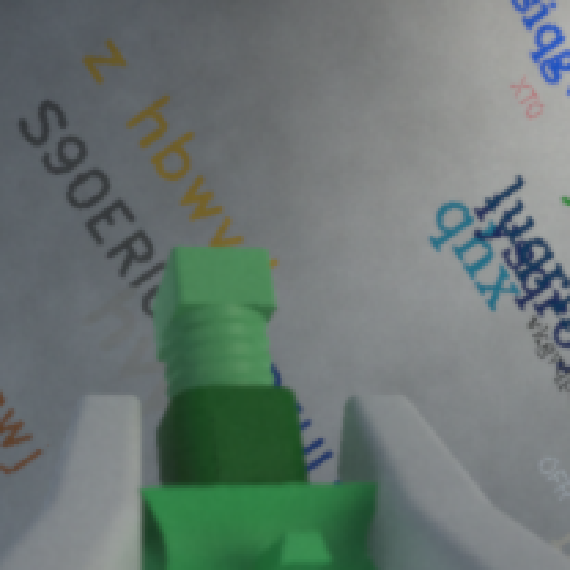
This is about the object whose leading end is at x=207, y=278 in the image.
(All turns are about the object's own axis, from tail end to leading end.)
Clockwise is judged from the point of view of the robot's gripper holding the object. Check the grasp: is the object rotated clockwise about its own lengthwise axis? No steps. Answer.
Yes
